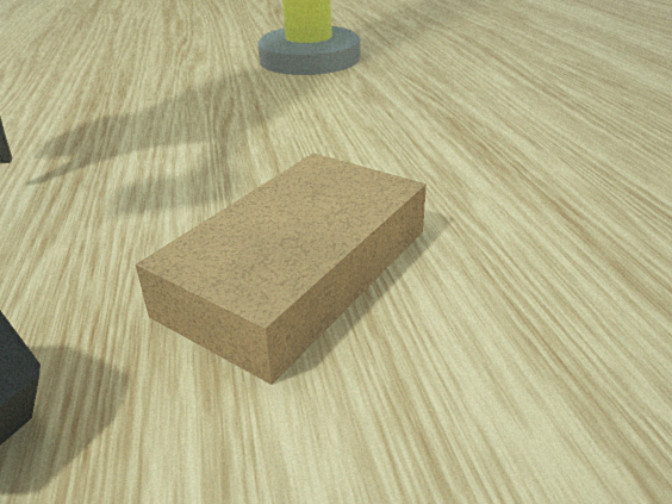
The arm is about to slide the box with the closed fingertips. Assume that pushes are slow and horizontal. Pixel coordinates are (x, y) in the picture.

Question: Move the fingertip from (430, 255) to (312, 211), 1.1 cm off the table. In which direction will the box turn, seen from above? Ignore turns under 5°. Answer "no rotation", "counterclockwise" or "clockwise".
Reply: counterclockwise
